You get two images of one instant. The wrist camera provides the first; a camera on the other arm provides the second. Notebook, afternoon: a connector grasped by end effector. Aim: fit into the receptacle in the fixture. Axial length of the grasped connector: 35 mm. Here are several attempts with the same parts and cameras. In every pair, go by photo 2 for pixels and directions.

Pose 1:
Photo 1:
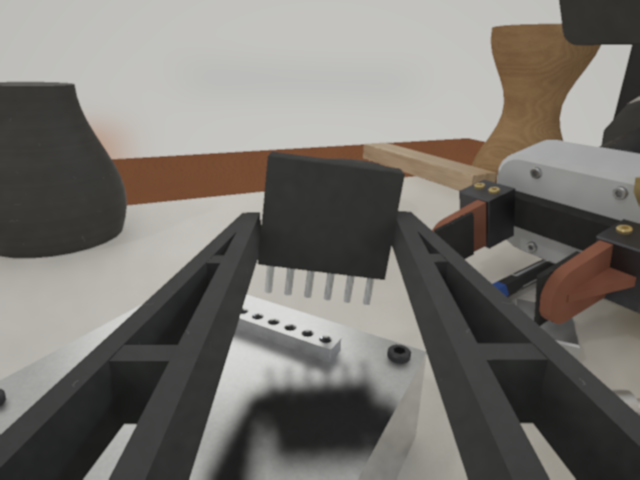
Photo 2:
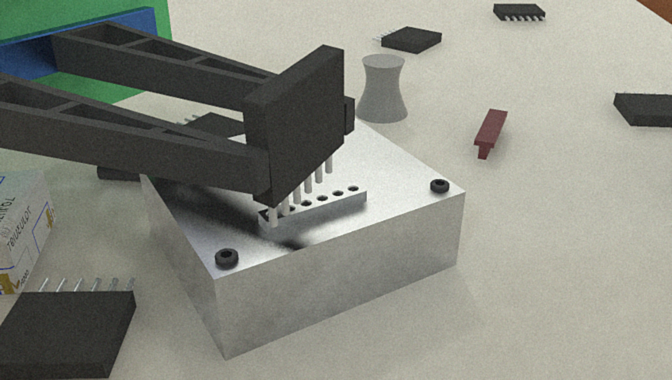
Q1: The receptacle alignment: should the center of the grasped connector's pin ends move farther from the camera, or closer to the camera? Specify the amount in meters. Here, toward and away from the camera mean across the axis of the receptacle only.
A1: 0.0088 m farther
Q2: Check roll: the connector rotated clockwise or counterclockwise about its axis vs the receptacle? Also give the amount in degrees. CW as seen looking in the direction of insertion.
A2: 28.1 degrees counterclockwise
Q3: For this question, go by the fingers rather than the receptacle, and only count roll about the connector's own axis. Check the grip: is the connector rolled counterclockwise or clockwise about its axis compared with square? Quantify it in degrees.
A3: 0.3 degrees counterclockwise
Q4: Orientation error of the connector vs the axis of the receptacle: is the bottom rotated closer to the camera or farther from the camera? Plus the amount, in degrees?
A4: 6.5 degrees farther
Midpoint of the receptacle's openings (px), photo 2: (314, 200)
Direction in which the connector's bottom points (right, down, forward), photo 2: [0.01, 0.79, 0.61]

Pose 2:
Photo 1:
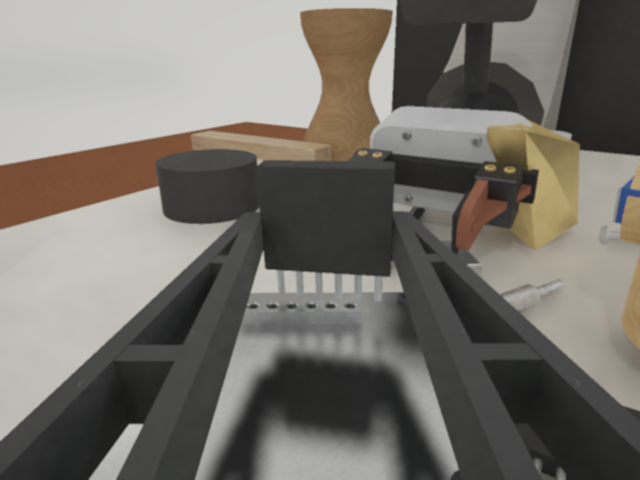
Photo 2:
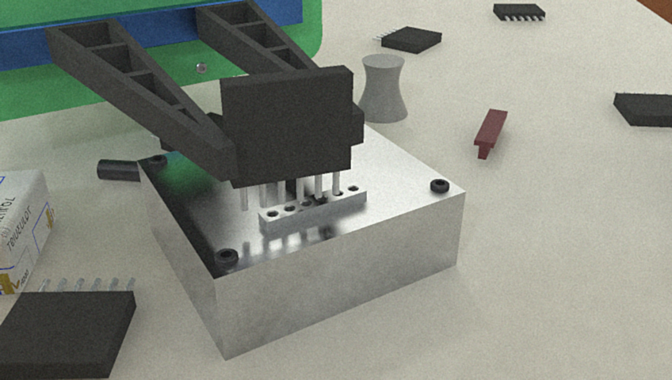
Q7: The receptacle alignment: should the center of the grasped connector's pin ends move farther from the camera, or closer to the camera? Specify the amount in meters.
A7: 0.0037 m farther
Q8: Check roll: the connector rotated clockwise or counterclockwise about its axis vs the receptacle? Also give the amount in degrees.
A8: 10.2 degrees clockwise
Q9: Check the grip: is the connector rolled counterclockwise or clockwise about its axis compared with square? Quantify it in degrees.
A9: 10.2 degrees clockwise
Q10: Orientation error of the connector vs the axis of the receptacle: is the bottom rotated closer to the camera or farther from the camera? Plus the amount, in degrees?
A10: 1.1 degrees closer
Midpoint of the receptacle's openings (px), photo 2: (314, 200)
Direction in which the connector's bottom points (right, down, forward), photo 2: [-0.01, 0.86, 0.50]

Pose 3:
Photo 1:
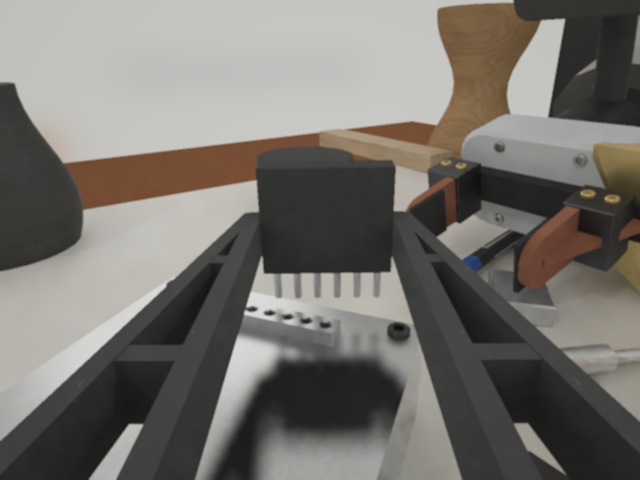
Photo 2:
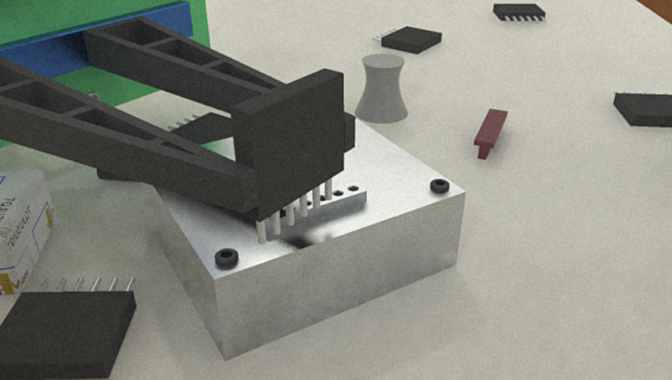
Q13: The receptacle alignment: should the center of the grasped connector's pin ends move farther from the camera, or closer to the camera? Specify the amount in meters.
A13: 0.0125 m farther
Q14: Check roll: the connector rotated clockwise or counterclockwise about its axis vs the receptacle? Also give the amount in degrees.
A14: 21.0 degrees counterclockwise
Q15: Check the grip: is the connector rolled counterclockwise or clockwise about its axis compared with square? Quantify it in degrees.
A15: 0.0 degrees
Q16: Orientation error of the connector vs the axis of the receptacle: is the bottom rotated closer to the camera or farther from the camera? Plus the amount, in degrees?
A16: 1.0 degrees closer
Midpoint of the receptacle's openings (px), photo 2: (314, 200)
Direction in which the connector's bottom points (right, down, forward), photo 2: [0.01, 0.86, 0.51]

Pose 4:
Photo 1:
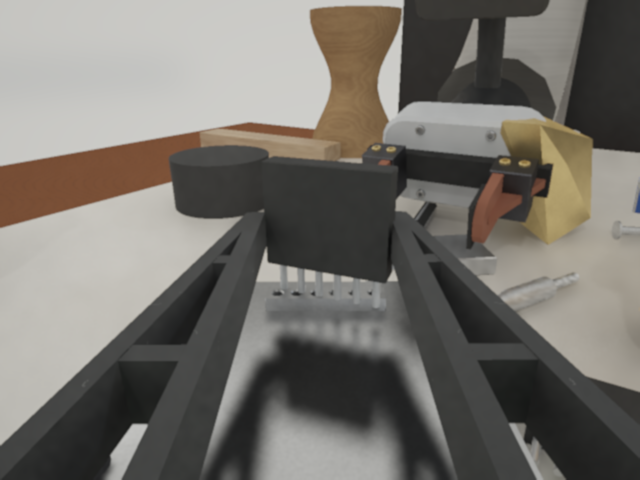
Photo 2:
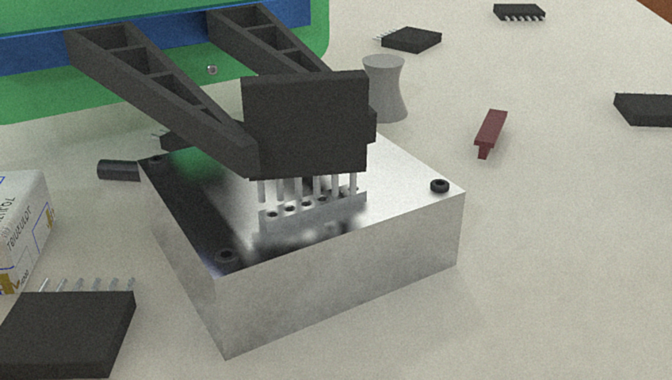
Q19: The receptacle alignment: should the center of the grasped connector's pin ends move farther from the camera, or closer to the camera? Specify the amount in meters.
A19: 0.0016 m closer
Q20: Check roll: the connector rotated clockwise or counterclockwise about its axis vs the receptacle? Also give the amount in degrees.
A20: 21.3 degrees clockwise
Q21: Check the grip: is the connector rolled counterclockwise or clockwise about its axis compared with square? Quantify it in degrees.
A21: 21.7 degrees clockwise
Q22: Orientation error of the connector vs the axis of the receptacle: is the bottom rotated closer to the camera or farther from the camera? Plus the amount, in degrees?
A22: 0.0 degrees
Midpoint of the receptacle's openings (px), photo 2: (314, 200)
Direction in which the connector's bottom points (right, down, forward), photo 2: [0.00, 0.85, 0.52]

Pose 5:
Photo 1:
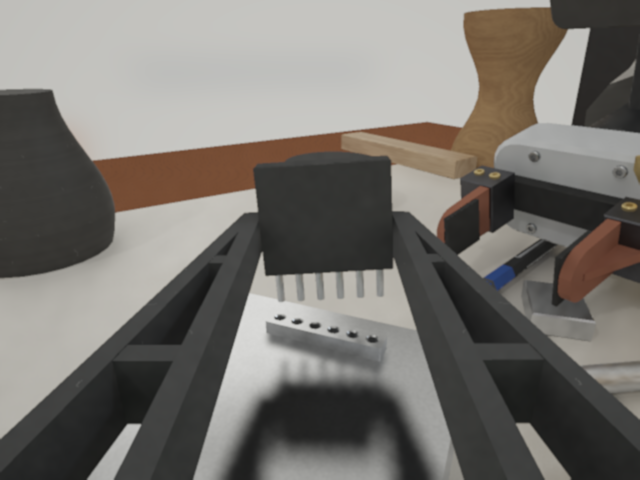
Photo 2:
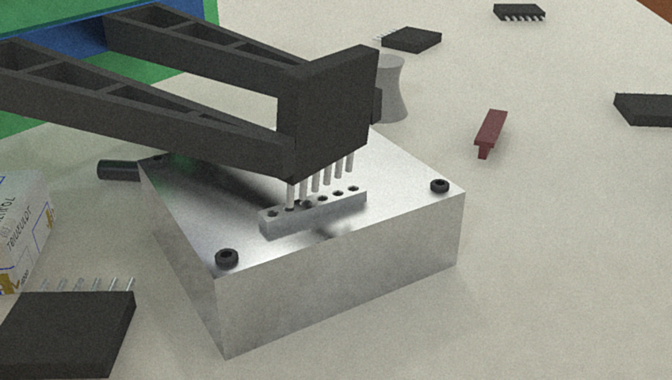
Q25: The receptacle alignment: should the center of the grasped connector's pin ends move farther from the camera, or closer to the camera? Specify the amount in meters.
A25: 0.0037 m farther
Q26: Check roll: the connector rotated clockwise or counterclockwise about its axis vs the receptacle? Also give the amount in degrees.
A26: 22.7 degrees counterclockwise
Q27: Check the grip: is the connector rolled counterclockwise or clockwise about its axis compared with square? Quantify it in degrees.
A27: 0.1 degrees clockwise
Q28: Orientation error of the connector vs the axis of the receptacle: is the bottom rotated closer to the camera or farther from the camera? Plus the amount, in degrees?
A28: 0.2 degrees farther
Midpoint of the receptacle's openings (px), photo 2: (314, 200)
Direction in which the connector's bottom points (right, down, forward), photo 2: [-0.10, 0.85, 0.52]
